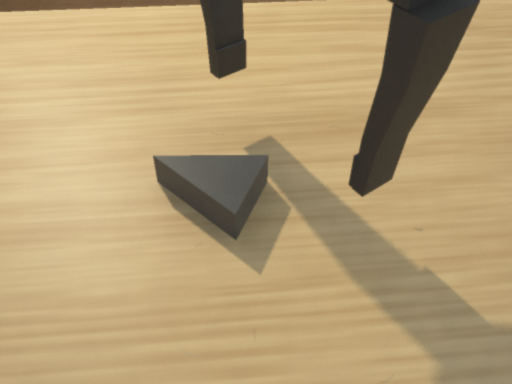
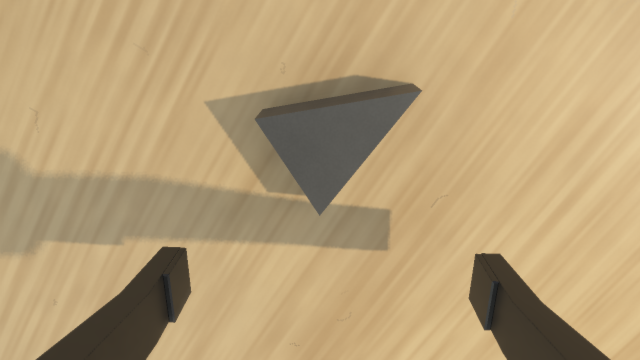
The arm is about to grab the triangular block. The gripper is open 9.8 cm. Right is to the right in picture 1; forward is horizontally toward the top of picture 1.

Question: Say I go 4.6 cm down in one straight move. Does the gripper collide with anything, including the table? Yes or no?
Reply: Yes
